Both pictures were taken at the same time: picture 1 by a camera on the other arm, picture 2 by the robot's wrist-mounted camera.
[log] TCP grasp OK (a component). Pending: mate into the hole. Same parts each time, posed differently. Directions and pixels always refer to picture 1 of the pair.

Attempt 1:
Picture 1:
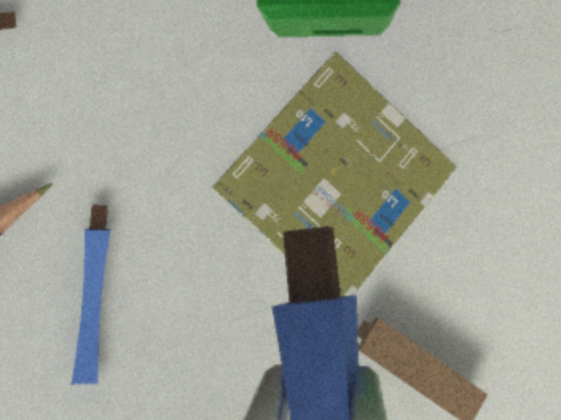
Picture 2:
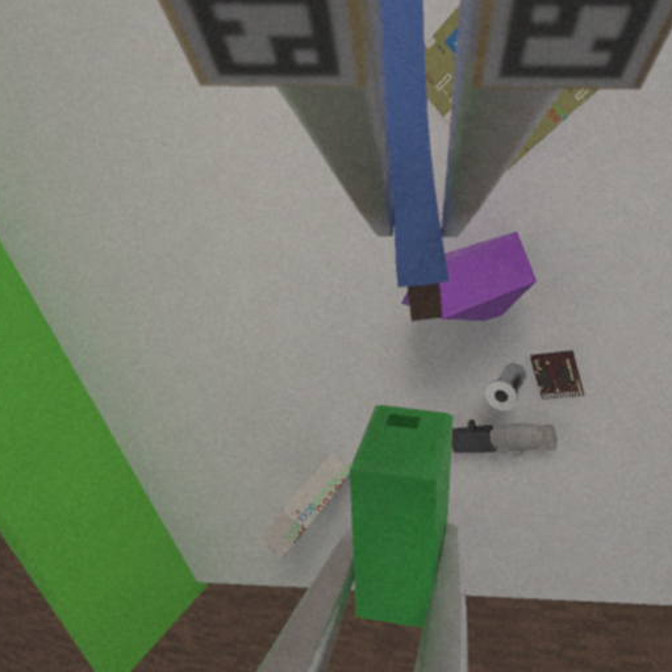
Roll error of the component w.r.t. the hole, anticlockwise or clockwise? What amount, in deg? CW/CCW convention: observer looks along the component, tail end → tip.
Anticlockwise, 15°

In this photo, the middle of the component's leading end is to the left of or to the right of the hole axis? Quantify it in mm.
Left, 5.0 mm

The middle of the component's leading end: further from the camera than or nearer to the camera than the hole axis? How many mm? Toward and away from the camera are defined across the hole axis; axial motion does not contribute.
Nearer, 0.9 mm

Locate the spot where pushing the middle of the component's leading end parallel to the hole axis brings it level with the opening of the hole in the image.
[304, 32]

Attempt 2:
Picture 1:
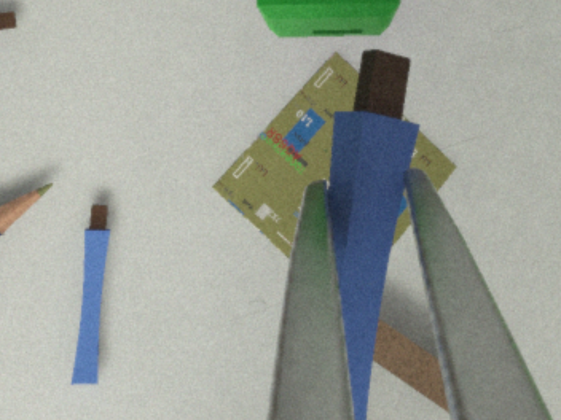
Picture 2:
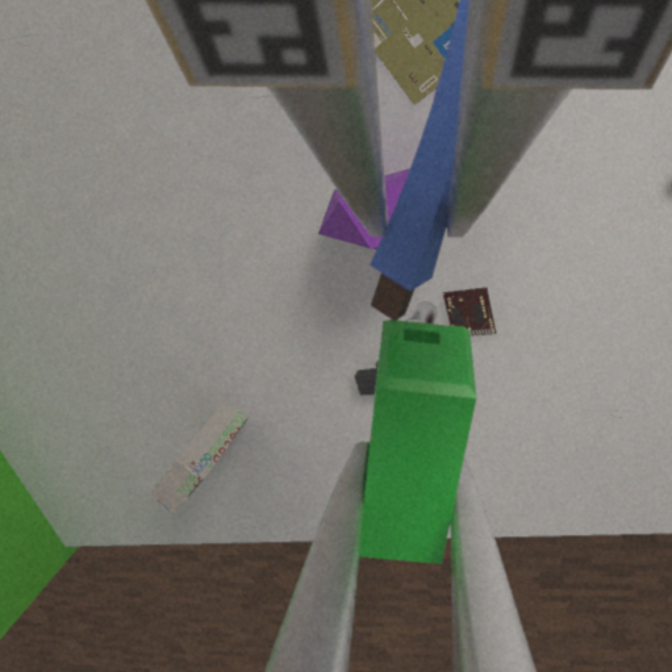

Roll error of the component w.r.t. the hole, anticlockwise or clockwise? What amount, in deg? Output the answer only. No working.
Clockwise, 31°

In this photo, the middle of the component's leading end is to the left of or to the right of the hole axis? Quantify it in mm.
Right, 7.6 mm

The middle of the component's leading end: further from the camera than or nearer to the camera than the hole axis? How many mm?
Further, 3.8 mm

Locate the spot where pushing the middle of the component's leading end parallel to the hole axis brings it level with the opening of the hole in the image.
[386, 33]

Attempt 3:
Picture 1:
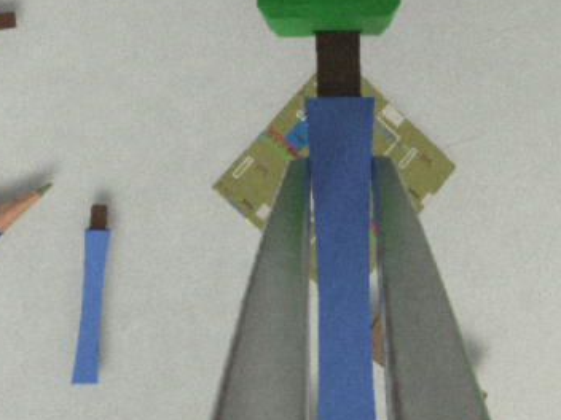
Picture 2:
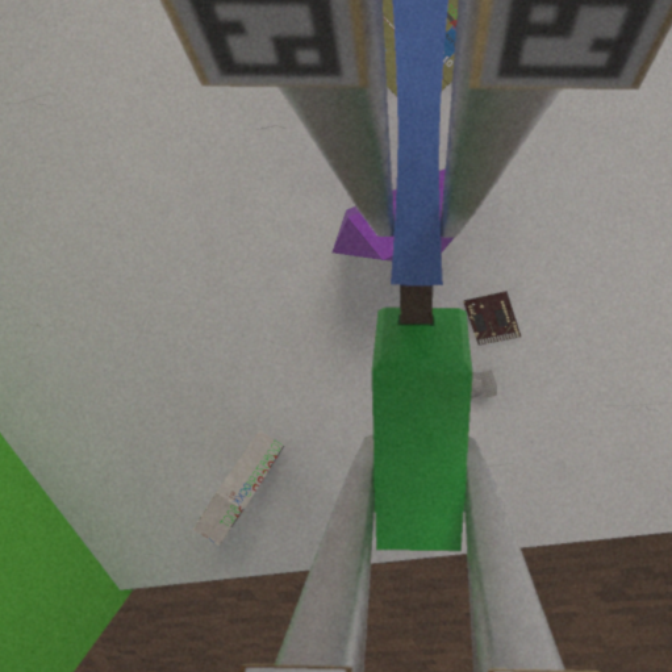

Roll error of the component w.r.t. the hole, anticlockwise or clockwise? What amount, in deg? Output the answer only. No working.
0°

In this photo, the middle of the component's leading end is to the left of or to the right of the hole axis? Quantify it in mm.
0.0 mm

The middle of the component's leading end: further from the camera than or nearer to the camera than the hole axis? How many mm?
0.0 mm

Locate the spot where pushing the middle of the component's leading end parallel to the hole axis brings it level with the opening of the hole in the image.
[337, 32]

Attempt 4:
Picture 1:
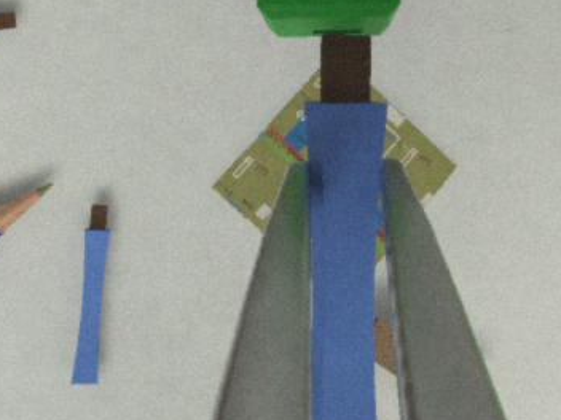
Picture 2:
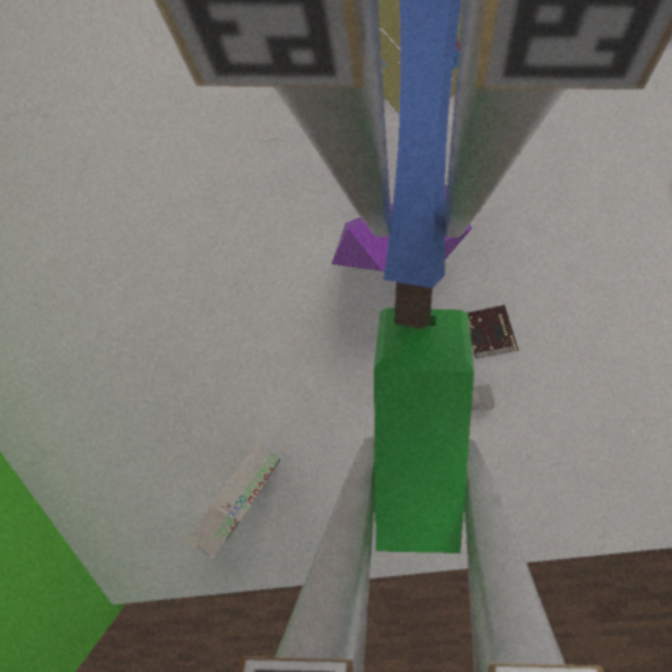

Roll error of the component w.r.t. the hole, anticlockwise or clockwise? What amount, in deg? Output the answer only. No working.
Clockwise, 18°

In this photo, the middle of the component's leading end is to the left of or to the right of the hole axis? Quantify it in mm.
Right, 1.3 mm

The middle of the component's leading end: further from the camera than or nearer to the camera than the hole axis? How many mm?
Nearer, 3.2 mm

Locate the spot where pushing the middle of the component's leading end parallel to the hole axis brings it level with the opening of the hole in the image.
[345, 29]

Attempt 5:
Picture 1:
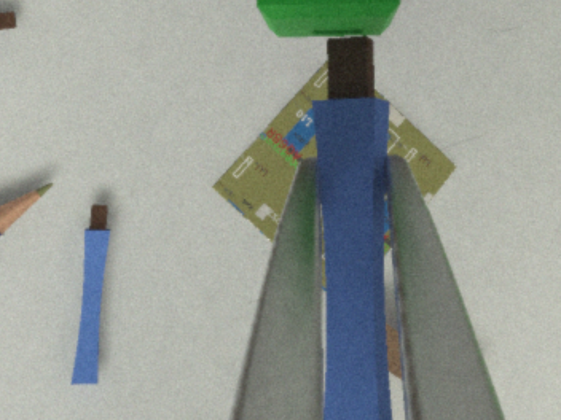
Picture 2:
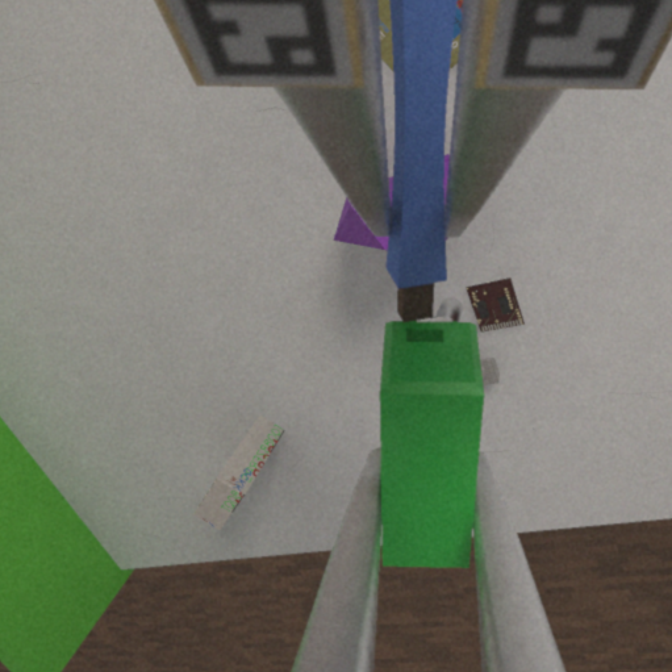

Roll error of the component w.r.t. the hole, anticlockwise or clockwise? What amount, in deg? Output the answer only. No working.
Anticlockwise, 19°

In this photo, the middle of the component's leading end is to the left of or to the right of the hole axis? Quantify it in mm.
Right, 2.0 mm

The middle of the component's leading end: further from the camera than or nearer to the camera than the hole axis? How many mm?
Further, 7.4 mm

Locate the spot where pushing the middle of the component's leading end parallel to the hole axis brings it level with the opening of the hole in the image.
[350, 37]
